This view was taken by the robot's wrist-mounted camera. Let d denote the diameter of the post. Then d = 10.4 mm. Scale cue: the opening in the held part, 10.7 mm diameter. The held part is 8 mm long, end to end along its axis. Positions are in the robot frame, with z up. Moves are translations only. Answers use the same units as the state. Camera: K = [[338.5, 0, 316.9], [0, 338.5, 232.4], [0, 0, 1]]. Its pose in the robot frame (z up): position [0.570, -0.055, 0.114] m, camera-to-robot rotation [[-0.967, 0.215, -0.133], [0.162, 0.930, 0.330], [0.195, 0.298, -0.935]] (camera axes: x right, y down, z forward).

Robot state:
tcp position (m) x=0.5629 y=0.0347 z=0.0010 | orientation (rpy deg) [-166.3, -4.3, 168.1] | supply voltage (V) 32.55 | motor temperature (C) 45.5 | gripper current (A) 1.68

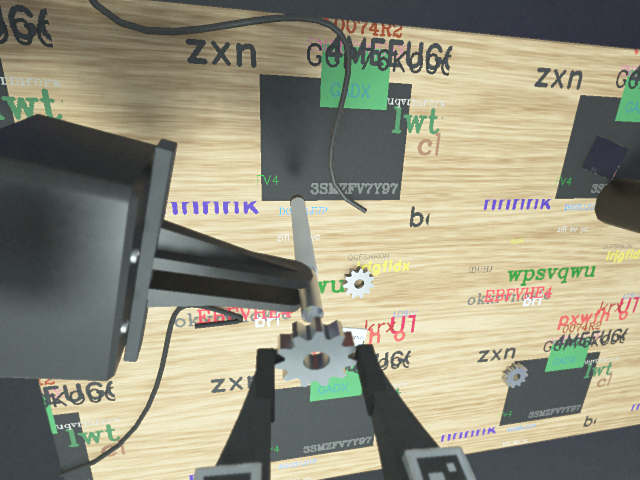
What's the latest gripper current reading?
1.68 A
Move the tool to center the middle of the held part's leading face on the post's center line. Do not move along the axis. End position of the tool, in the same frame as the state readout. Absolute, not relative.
x=0.5621 y=0.0332 z=0.0013
